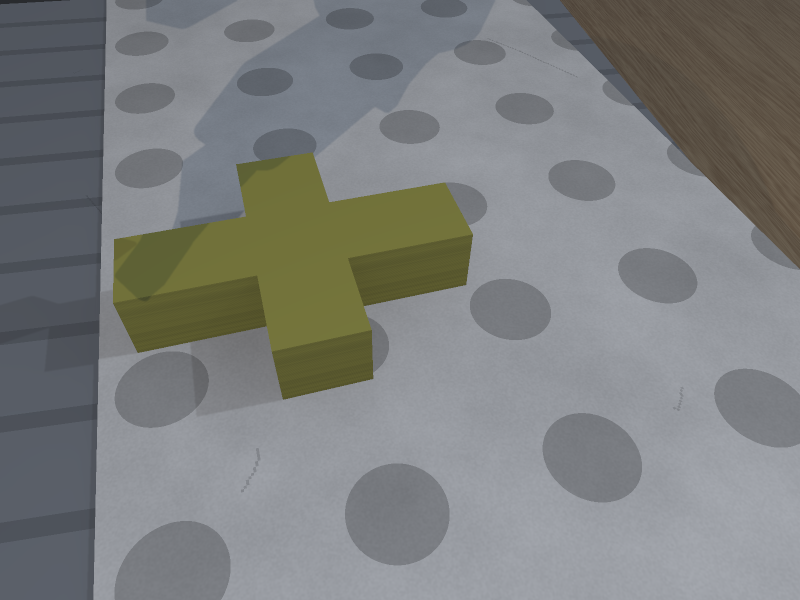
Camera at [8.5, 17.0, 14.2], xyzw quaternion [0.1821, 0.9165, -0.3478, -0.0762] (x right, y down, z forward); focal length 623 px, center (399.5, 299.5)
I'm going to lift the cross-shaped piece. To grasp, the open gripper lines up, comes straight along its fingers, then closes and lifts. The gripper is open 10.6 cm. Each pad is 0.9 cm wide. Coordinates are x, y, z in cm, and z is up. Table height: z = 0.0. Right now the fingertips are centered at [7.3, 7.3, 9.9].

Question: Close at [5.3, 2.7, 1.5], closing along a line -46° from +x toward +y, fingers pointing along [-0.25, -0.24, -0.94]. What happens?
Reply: It's held firmly, and lifts cleanly.
